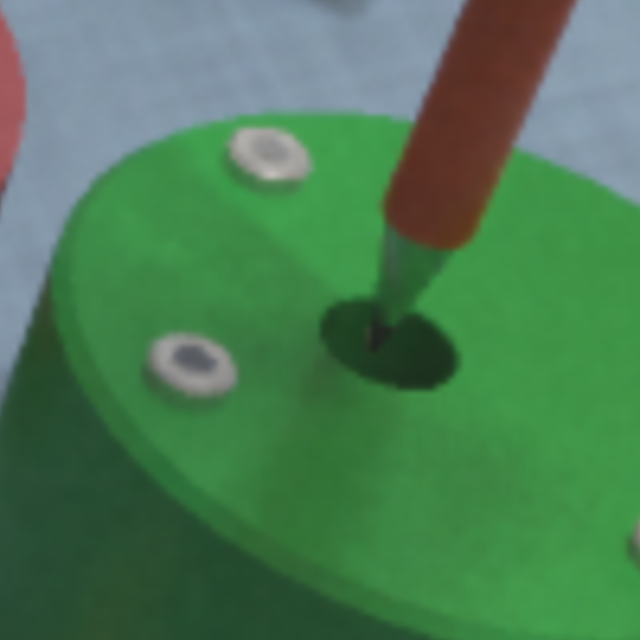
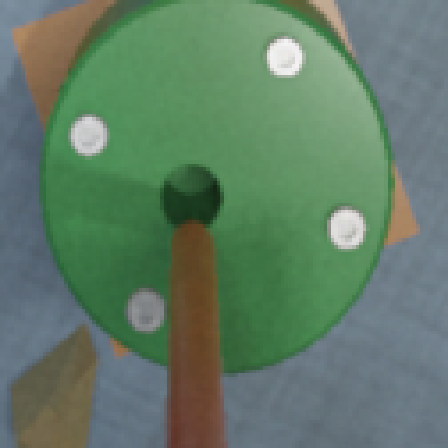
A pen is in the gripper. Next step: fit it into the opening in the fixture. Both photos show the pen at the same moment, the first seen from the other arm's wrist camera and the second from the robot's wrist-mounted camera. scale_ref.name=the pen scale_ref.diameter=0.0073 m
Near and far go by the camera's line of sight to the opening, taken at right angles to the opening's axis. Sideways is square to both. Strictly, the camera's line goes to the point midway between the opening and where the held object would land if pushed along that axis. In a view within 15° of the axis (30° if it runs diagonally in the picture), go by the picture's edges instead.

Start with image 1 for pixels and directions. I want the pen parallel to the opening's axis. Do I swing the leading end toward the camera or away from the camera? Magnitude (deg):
0 degrees
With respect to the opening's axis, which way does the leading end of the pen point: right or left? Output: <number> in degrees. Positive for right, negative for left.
0
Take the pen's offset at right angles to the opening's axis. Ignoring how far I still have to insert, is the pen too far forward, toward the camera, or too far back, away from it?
It's too far forward.
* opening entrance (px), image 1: (389, 341)
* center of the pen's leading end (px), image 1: (372, 349)
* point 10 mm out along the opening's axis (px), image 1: (432, 241)
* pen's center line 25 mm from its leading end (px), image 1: (483, 89)
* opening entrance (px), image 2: (191, 198)
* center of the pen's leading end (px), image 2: (191, 221)
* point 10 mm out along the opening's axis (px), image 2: (191, 215)
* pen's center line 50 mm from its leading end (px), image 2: (193, 333)
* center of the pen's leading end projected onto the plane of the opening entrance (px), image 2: (191, 219)
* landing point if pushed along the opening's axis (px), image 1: (367, 360)
